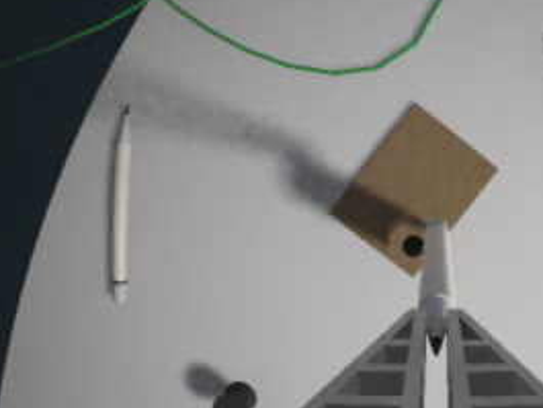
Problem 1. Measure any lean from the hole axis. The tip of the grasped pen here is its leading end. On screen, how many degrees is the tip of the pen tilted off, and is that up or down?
8.2°, up
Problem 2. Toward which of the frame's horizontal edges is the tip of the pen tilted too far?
Toward the top edge
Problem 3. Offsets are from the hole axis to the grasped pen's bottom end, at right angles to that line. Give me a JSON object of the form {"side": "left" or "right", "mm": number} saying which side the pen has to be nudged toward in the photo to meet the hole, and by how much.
{"side": "left", "mm": 9.6}
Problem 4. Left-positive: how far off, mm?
-9.6 mm
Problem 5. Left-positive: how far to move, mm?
9.6 mm
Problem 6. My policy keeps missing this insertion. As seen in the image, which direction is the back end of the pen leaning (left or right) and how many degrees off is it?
Left, 5.8 degrees
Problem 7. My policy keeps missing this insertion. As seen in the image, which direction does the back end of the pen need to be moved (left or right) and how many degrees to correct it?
Right, 5.8 degrees
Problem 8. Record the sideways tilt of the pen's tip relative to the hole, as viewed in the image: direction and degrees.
Right, 5.8°
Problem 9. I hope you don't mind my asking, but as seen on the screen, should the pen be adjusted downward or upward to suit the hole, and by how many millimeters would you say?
Downward, 8.6 mm
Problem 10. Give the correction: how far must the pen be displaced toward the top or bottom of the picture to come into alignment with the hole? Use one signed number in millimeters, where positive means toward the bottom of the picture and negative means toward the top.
+8.6 mm
